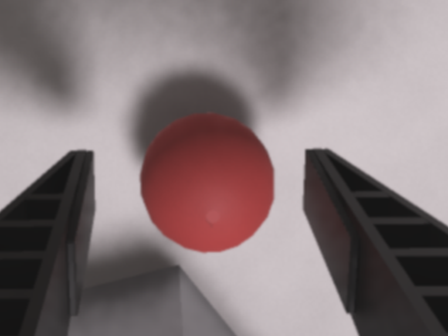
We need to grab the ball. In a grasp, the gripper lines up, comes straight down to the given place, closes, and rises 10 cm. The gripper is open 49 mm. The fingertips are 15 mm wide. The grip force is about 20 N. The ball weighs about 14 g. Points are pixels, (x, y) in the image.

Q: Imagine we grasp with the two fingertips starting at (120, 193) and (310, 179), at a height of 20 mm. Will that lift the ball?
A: Yes
